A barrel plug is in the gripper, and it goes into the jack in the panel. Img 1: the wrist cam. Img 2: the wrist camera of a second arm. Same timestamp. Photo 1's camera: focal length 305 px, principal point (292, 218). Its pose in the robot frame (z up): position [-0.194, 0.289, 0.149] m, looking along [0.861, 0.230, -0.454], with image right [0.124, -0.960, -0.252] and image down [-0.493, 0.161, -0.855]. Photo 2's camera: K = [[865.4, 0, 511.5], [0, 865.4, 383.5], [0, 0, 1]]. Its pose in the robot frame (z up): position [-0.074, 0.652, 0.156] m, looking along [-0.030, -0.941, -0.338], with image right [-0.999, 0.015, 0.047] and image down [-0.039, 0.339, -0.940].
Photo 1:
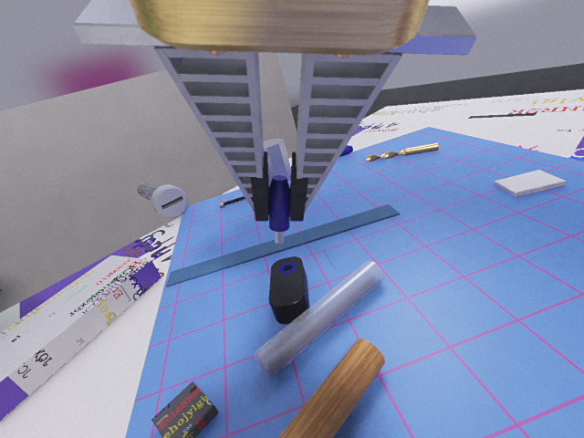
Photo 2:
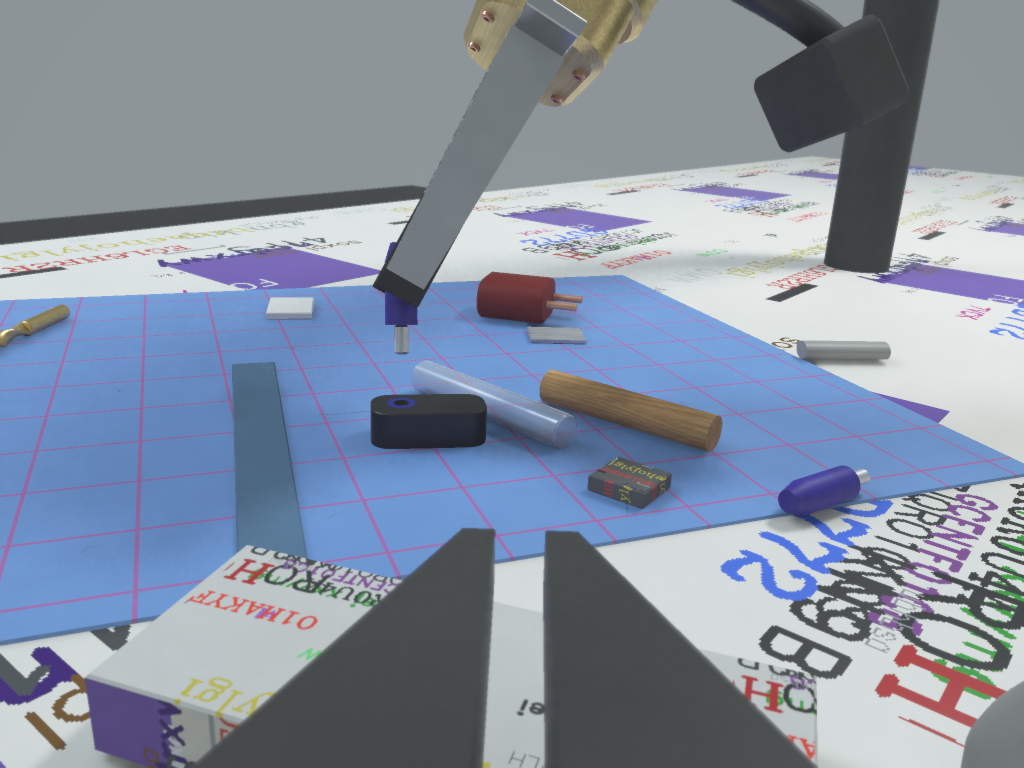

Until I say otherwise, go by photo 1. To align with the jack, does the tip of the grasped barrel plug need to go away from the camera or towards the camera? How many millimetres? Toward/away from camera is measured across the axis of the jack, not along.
Away, 0.1 mm
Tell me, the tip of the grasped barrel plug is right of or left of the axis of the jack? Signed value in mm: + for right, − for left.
0.0
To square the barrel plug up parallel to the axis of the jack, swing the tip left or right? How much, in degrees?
Right, 15.7°
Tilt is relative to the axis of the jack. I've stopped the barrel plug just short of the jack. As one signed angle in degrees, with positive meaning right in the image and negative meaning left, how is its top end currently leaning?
15.7°
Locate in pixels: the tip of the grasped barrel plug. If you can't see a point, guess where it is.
(279, 242)
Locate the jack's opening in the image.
(287, 267)
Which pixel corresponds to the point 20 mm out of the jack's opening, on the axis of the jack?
(279, 242)
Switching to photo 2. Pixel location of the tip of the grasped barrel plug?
(401, 354)
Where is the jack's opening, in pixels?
(401, 402)
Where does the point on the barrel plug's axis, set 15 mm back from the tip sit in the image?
(401, 314)
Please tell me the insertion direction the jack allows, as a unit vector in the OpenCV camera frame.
[-0.05, 0.94, 0.34]
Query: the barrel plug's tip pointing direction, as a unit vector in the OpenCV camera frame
[0.00, 1.00, 0.07]
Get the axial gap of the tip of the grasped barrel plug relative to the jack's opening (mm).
19.7 mm
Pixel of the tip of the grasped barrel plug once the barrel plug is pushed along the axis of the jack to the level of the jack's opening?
(401, 403)
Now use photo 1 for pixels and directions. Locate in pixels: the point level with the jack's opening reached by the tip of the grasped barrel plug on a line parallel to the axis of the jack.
(287, 267)
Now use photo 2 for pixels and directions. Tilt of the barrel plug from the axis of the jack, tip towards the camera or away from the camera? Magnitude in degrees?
Towards, 16.0°
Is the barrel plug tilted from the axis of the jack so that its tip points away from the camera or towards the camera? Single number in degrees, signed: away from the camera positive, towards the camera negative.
-16.0
